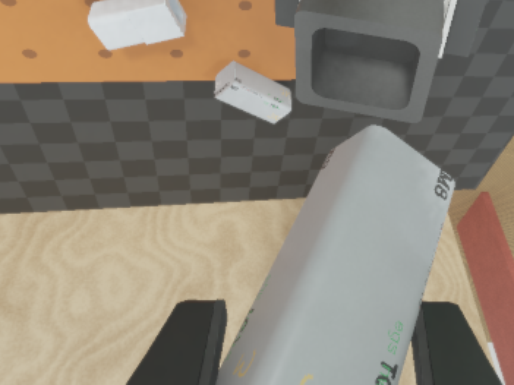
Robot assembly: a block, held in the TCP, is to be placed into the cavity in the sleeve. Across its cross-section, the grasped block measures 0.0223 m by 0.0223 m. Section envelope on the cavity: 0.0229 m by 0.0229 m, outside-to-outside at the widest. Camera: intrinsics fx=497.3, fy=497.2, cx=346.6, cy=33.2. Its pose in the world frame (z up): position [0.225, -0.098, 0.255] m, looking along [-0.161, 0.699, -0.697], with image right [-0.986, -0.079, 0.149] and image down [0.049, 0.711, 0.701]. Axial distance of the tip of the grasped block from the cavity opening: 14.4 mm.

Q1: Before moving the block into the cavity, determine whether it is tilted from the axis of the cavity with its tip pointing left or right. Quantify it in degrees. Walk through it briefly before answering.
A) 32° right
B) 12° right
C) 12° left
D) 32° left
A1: Tip at (389, 168)
30 mm back along its center line: (333, 308)
If it were straight, that would be at (368, 319)
The difference has a component of 36.8 px left
At about 5.76 px/mm, that's 36.8 / 5.76 = 6.4 mm
Its rear end leans asin(6.4 / 30) = 12° that way, so its tip points right
Final answer: B
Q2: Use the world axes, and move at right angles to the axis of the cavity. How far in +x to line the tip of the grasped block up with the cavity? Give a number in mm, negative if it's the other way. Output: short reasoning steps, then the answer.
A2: Move right ≈ -9.2 mm, along [-0.95, -0.02, 0.32]
Move away from the camera ≈ -13.2 mm, along [-0.02, 1.00, 0.01]
x: -9.2 × -0.95 + -13.2 × -0.02 = 9.0 mm
Final answer: 9.0
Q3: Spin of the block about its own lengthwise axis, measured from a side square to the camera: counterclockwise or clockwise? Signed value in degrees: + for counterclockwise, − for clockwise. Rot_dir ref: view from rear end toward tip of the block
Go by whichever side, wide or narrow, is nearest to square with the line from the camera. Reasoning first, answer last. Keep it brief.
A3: Across its tip, its midline runs from (348, 138) to (428, 197)
Square to the camera, that would run from (342, 147) to (437, 190)
So it's rolled about 24° clockwise
Final answer: -24
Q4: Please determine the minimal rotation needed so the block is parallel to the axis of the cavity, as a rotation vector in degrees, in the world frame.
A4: [1, -12, 0]
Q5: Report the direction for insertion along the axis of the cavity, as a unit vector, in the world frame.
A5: [-0.32, 0.00, -0.95]
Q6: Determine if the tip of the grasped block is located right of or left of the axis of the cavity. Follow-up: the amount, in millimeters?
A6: right, 9.2 mm
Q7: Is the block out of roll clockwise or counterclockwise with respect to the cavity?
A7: clockwise
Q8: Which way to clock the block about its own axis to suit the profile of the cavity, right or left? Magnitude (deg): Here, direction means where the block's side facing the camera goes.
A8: left, 29°
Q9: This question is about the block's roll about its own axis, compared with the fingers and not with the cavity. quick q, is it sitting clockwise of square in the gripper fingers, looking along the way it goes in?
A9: yes
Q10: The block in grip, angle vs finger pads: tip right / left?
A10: right
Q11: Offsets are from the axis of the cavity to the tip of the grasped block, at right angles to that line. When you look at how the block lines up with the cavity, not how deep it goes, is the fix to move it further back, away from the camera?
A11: No
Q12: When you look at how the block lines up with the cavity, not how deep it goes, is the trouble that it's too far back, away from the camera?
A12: Yes
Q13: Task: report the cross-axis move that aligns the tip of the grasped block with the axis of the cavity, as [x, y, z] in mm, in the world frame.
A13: [9.0, -13.1, -3.1]
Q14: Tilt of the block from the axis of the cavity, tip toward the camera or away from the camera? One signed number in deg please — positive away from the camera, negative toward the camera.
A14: -1
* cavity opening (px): (362, 71)
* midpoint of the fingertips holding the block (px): (319, 308)
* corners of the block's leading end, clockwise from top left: (324, 153), (376, 120), (461, 184), (399, 208)
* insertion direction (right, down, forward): [0.18, -0.68, 0.71]
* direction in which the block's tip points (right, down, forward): [0.38, -0.64, 0.67]
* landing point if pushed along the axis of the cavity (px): (396, 115)
